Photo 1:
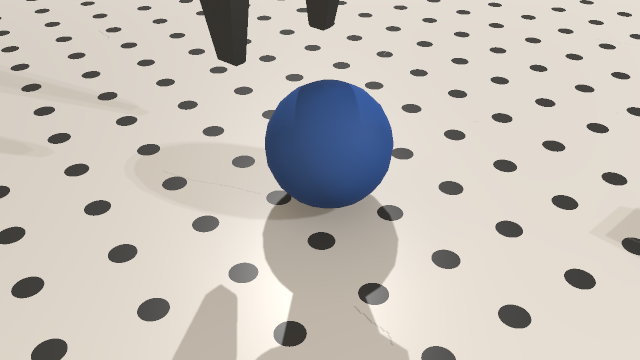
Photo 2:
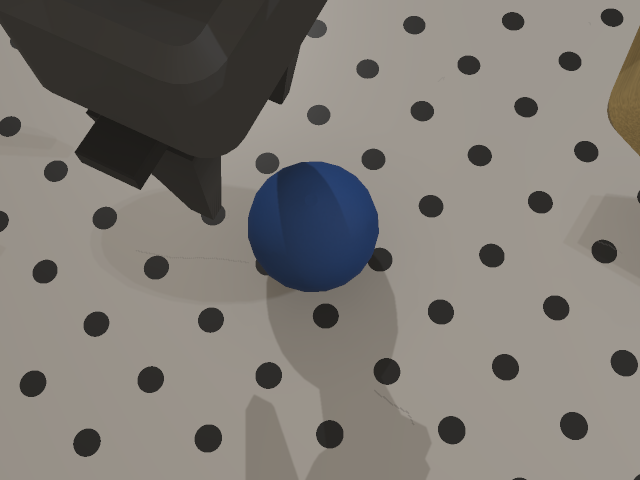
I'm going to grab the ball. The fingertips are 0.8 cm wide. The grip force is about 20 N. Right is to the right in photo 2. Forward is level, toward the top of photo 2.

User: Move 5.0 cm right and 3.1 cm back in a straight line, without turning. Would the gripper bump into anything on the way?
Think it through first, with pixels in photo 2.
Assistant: Path of the gripper's tip: (241, 150) to (397, 234)
Height above the table: 5.5 cm to 5.5 cm
Nothing is in the way.
Answer: No
